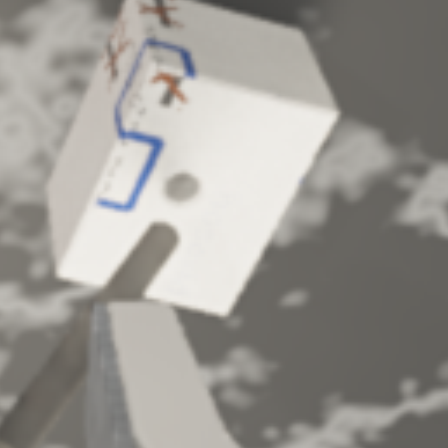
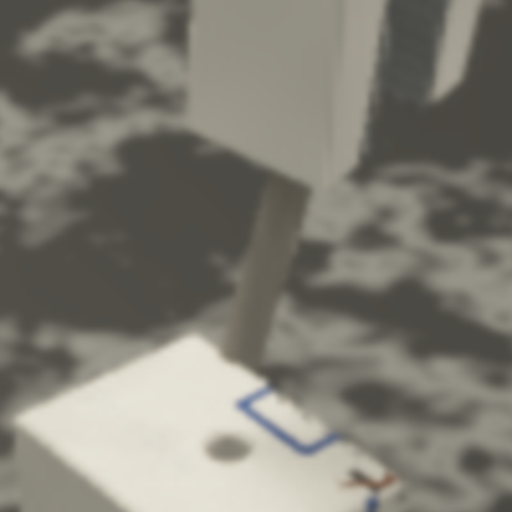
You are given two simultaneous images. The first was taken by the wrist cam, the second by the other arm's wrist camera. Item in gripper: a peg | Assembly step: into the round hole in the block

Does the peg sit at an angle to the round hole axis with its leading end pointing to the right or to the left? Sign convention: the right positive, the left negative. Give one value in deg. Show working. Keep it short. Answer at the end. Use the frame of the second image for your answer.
Leading end at [237, 363]
20 mm back along its center line: [289, 187]
If it were straight, that would be at [239, 206]
The difference has a component of 51.5 px to the right
At about 9.42 px/mm, that's 51.5 / 9.42 = 5.5 mm
Its rear end leans asin(5.5 / 20) = 16° that way, so its leading end points to the left
Answer: -16
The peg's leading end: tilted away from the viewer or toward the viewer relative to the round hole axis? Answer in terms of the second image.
toward
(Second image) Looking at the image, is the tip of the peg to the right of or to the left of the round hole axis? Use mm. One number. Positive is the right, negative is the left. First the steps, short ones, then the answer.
Leading end at [237, 363], round hole at [227, 445]
Gap along the axis ≈ 8.6 mm
Pushed straight in, it lands at [237, 425]
Its miss has a component of 9.2 px to the right
Scale that way ≈ 8.92 px/mm
Offset = 9.2 / 8.92 = 1.0 mm
Answer: +1.0
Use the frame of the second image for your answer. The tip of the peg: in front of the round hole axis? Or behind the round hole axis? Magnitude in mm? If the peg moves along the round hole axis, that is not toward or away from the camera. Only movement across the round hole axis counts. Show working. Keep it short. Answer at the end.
The second image: leading end at [237, 363], round hole at [227, 445]
The first image: leading end at [163, 235], round hole at [182, 189]
Let g be the gap along the axis, d the offset away from the second image's camera, and s the offset to the right in the second image
s ≈ 1.0 mm
In the second image it looks 9.1 mm out along the axis: 0.79 g + 0.61 d = 9.1
In the first image it looks -3.9 mm across the axis (right is positive): -0.96 d - 0.27 s = -3.9
Solving: g = 8.6 mm, d = 3.8 mm
Answer: behind, 3.8 mm
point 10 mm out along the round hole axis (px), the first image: [194, 234]
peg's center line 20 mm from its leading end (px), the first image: [99, 323]
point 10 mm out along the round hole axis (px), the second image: [228, 372]
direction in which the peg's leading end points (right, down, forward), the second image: [-0.29, 0.93, 0.21]
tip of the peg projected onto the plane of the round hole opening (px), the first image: [155, 196]
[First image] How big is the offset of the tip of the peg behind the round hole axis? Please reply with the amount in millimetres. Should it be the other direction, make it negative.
+0.1
